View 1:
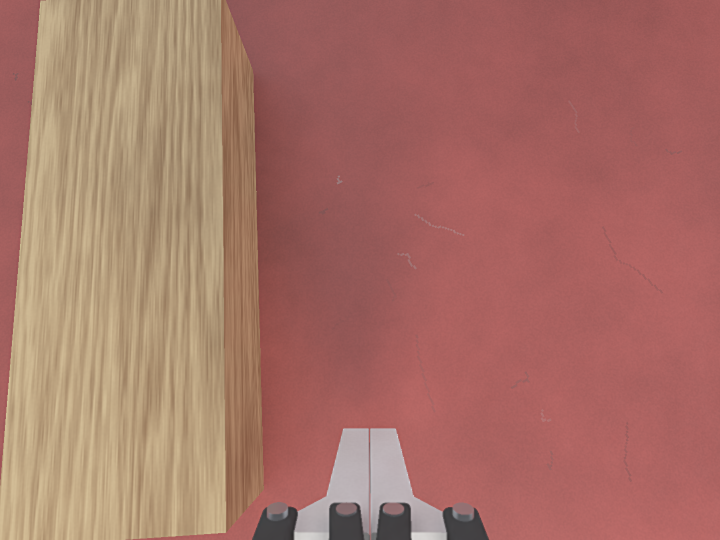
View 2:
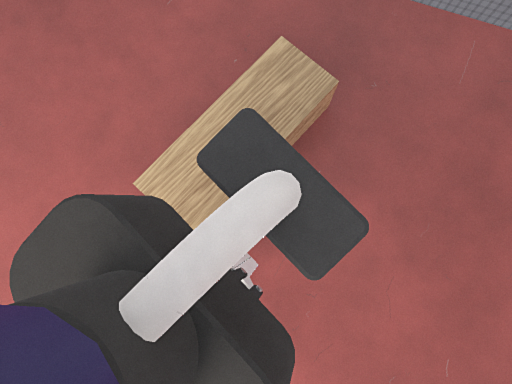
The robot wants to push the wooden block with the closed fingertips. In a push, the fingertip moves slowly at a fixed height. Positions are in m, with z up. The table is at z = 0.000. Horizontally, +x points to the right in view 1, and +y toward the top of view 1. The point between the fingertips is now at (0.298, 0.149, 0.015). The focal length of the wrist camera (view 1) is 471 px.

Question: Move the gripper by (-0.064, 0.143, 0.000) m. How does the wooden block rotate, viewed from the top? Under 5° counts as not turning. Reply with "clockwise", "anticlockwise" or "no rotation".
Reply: anticlockwise

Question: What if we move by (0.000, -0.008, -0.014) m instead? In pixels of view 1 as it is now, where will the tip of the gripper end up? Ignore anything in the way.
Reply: (369, 463)

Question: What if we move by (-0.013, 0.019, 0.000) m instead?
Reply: (331, 384)

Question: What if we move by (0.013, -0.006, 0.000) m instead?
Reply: (409, 465)
